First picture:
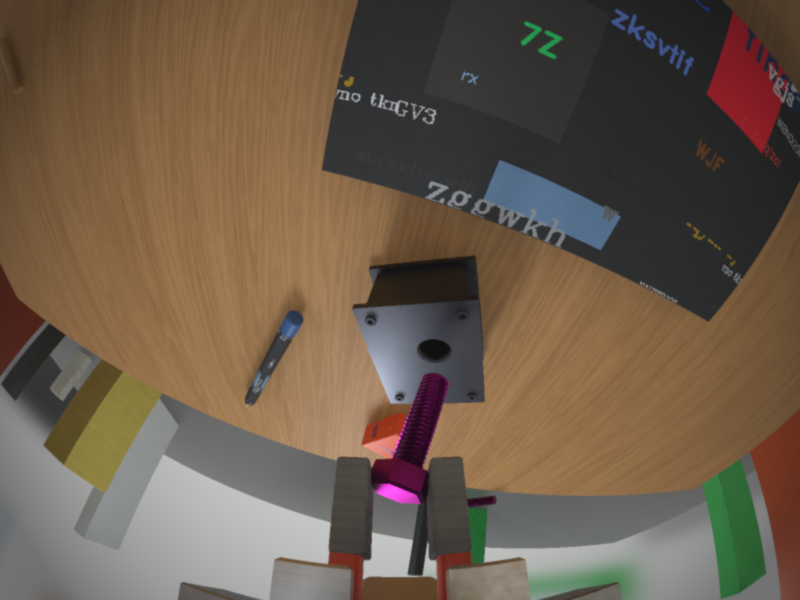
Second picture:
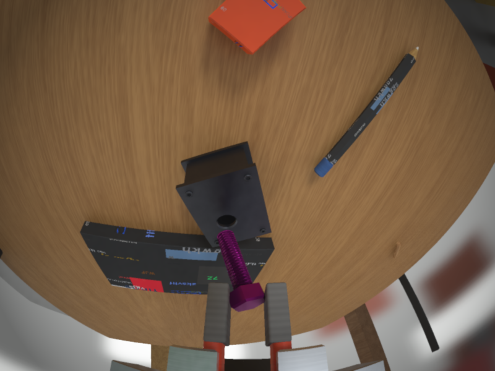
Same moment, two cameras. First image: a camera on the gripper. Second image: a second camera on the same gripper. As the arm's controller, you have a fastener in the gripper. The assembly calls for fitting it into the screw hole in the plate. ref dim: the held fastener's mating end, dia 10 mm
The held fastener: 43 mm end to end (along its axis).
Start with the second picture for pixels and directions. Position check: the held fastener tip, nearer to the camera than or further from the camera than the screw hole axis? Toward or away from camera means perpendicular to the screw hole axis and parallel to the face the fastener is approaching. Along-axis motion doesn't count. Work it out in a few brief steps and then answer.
The second picture: tip at (225, 235), screw hole at (226, 222)
The first picture: tip at (435, 381), screw hole at (434, 351)
Let g be the gap along the axis, d the offset away from the second picture's camera, and s the offset to the right in the second picture
s ≈ -1.7 mm
In the second picture it looks 7.3 mm out along the axis: 0.76 g + 0.65 d + 0.01 s = 7.3
In the first picture it looks 10.4 mm out along the axis: 0.74 g - 0.67 d - 0.01 s = 10.4
Solving: g = 11.8 mm, d = -2.5 mm
Answer: Nearer

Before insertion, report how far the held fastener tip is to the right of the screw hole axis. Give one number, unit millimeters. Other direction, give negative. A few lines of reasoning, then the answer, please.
Tip at (225, 235), screw hole at (226, 222)
Gap along the axis ≈ 11.8 mm
Pushed straight in, it lands at (223, 219)
Its miss has a component of 2.8 px to the left
Scale that way ≈ 1.65 px/mm
Offset = 2.8 / 1.65 = 1.7 mm
Answer: -1.7

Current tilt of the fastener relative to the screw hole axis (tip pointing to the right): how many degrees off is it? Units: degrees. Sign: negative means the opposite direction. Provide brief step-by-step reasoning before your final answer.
Tip at (225, 235)
30 mm back along its center line: (241, 281)
If it were straight, that would be at (231, 284)
The difference has a component of 10.7 px to the right
At about 2.1 px/mm, that's 10.7 / 2.1 = 5.1 mm
Its rear end leans asin(5.1 / 30) = 10° that way, so its tip points to the left
Answer: -10
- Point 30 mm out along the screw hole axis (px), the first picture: (425, 422)
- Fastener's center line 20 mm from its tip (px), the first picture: (419, 429)
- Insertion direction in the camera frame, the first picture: [0.16, -0.62, 0.77]
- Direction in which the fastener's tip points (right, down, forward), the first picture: [0.32, -0.59, 0.74]
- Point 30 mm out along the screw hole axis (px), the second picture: (232, 265)
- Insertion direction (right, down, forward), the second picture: [-0.16, -0.62, 0.77]
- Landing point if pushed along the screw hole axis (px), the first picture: (438, 356)
